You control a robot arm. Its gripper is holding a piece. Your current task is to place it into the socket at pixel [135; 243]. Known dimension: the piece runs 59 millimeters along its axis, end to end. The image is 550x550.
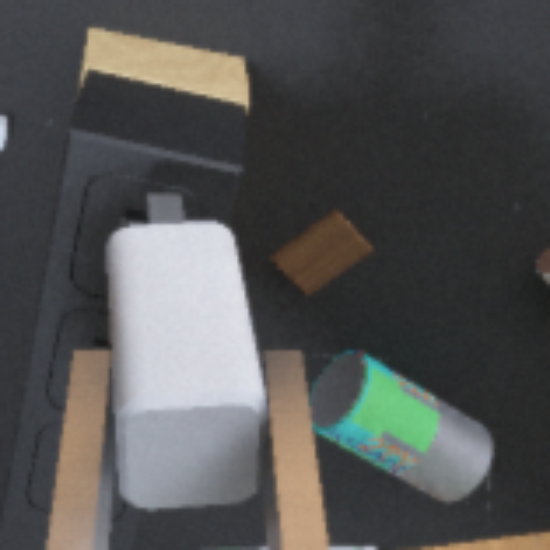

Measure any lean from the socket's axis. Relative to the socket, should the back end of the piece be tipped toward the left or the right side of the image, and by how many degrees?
Toward the left side, 9 degrees
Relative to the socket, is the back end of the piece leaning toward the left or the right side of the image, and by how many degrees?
Toward the right side, 9 degrees
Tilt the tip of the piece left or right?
Right
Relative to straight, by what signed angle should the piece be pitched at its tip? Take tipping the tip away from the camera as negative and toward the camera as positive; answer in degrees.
-6°
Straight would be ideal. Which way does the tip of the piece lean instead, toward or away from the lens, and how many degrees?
Toward the lens, 6°
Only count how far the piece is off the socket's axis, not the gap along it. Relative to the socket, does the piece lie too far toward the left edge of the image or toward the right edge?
It lies too far toward the right edge.
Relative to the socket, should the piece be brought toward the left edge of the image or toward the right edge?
It should be brought toward the left edge.
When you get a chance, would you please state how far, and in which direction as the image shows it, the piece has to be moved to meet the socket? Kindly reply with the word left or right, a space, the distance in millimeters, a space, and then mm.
left 5 mm
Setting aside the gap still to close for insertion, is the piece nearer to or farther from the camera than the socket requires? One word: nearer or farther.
nearer
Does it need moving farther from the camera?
Yes.
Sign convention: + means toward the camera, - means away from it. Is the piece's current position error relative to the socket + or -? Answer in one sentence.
The error is +.
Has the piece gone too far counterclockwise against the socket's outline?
Yes
